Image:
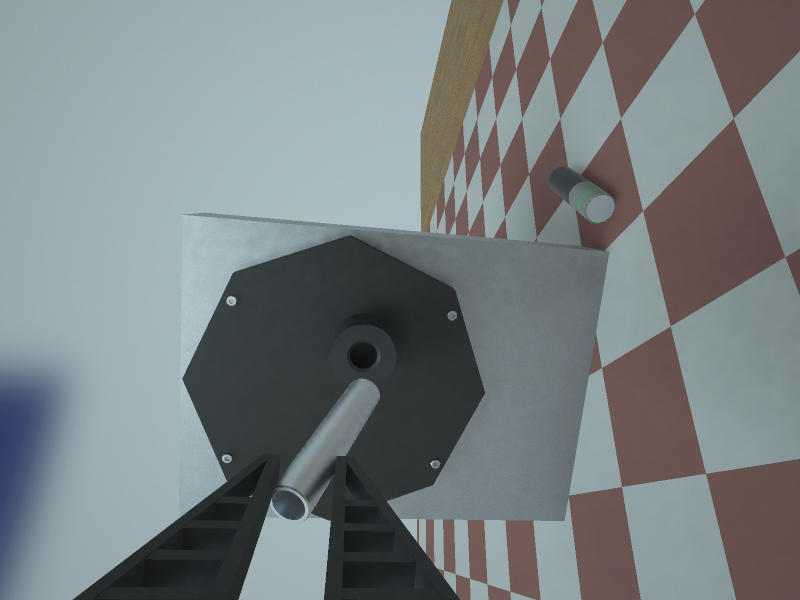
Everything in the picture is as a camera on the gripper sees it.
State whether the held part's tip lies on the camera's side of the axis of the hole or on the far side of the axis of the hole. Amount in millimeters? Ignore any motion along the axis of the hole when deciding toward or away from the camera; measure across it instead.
0 mm

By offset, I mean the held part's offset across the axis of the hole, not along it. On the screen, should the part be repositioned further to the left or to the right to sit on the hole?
It should be repositioned further to the right.

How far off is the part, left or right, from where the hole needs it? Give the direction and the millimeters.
1 mm left

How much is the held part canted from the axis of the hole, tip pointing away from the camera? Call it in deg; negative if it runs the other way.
-8

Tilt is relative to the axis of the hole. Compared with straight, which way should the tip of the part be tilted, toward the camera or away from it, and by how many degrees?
Away from the camera, 8°

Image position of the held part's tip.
(364,393)

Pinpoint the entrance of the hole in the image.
(363,356)

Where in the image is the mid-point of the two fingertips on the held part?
(308,465)

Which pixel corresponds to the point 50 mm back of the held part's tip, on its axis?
(288,505)

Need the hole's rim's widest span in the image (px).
28 px

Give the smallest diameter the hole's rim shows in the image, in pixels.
26 px

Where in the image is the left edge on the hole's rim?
(349,357)

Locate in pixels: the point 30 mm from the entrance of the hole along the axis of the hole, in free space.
(365,384)

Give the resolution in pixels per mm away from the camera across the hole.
2.4

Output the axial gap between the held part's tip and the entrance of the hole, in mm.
39 mm

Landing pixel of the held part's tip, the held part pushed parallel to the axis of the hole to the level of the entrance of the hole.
(361,355)

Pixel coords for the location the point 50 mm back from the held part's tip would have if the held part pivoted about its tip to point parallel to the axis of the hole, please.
(369,479)

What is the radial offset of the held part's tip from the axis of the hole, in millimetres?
1 mm
